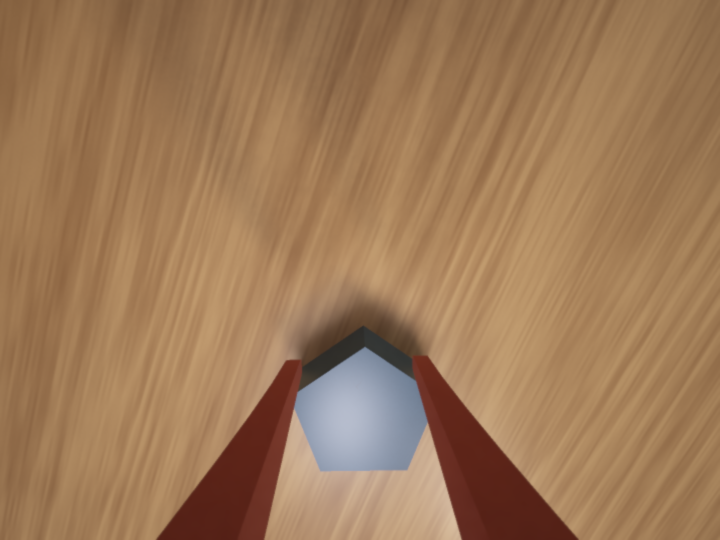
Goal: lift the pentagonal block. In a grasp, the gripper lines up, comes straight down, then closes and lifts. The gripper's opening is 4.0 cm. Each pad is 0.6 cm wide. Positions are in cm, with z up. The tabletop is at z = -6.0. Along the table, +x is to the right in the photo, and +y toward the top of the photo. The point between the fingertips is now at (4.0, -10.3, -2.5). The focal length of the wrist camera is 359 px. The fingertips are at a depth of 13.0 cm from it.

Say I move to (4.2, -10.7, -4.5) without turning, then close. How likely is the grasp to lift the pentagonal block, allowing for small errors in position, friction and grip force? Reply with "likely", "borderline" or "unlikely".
unlikely

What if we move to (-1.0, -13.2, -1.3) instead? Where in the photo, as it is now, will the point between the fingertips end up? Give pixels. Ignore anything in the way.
(214, 458)
